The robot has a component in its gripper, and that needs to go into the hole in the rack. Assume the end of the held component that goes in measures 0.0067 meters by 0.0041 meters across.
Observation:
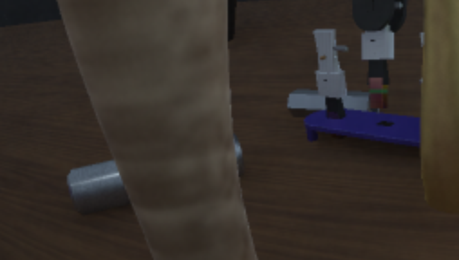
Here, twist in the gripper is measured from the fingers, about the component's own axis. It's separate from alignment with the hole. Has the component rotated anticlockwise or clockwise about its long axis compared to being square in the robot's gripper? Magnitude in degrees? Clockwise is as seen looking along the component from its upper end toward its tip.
Hard to tell from this view: probably between 19 degrees clockwise and 33 degrees anticlockwise. A closer look or another angle would help.
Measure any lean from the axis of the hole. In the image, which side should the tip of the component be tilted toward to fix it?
Right
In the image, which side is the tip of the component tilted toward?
Left
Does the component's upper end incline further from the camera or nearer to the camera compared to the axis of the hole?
Further
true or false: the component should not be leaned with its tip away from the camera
false
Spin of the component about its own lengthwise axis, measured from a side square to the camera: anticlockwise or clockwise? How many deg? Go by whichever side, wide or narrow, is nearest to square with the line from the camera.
Can't tell exactly from this view: probably between 75 degrees clockwise and 22 degrees clockwise. A closer look or another angle would help.
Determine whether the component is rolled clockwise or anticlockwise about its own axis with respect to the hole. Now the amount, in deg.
Unclear from this view: probably between 43 degrees clockwise and 10 degrees anticlockwise. A closer look or another angle would help.
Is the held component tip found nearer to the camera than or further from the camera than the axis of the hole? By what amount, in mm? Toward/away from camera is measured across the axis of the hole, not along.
Hard to tell from this view: probably between 13.0 mm nearer and 3.0 mm nearer. I'd look again from closer, or from another side.
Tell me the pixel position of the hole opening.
(385, 123)
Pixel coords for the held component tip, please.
(379, 108)
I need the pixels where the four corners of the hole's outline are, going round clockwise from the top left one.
(375, 124), (381, 120), (396, 122), (389, 126)
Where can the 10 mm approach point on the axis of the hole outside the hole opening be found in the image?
(382, 101)
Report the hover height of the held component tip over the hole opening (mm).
8.7 mm
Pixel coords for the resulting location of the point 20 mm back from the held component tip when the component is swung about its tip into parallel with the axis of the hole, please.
(373, 61)
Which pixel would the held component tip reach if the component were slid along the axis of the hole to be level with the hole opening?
(381, 127)
